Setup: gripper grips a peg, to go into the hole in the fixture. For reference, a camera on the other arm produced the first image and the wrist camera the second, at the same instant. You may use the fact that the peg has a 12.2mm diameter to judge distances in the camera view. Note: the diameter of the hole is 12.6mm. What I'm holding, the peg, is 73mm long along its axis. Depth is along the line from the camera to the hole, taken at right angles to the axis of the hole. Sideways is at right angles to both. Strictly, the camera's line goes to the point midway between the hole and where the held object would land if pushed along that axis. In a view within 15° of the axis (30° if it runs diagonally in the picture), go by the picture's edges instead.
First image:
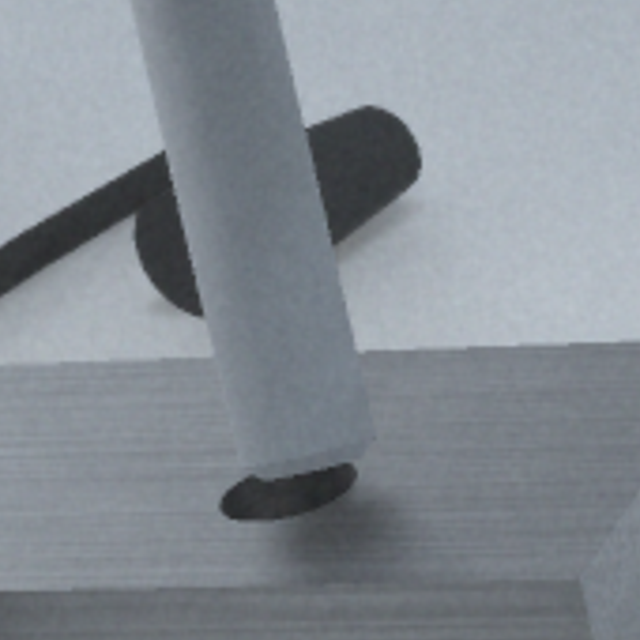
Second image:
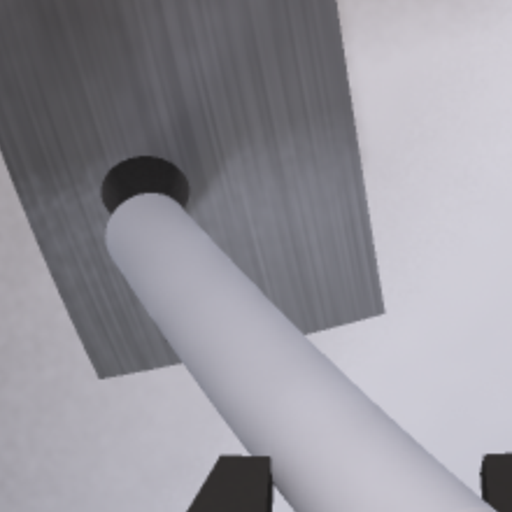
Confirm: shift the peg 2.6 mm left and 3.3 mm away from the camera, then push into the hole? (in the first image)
No. Swing the peg's back end 2.0° left and 20.0° towards the camera, pivoting on its leading end. Then make that move, and guide it straight in.
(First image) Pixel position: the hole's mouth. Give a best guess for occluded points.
[288, 489]
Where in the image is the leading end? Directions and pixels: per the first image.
[313, 467]
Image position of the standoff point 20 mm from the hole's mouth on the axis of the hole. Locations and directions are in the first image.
[235, 298]
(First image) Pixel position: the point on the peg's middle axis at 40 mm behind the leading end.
[214, 50]
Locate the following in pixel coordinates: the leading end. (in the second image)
[143, 228]
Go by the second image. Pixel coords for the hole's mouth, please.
[145, 192]
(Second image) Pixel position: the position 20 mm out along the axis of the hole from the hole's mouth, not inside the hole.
[154, 286]
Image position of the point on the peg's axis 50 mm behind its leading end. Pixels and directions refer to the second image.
[312, 430]
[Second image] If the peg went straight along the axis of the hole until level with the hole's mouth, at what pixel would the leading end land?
[142, 216]
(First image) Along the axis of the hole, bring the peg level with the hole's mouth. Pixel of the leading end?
[320, 495]
